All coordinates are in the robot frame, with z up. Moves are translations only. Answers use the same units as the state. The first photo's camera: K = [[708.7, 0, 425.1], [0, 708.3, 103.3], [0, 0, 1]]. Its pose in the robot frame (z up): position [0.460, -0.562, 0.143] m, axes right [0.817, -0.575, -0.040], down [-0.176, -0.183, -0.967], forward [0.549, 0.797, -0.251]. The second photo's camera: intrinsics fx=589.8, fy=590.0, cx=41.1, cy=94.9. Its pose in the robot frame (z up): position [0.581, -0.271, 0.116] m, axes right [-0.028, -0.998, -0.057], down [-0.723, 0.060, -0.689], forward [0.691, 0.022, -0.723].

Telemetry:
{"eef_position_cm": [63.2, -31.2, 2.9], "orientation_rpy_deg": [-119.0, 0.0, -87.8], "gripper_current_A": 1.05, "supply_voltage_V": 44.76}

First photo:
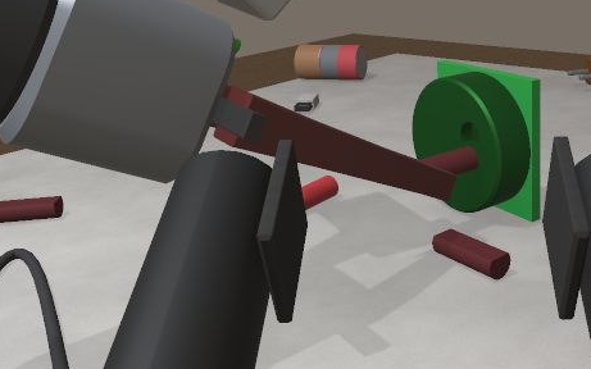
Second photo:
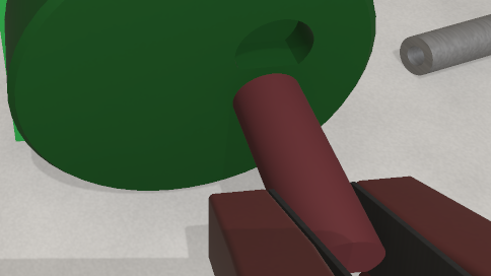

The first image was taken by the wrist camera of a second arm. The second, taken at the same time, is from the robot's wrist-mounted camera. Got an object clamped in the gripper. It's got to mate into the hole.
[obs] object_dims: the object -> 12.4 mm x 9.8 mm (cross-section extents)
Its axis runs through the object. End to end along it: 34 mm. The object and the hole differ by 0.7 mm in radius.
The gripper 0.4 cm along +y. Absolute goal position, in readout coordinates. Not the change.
[63.2, -30.8, 2.9]
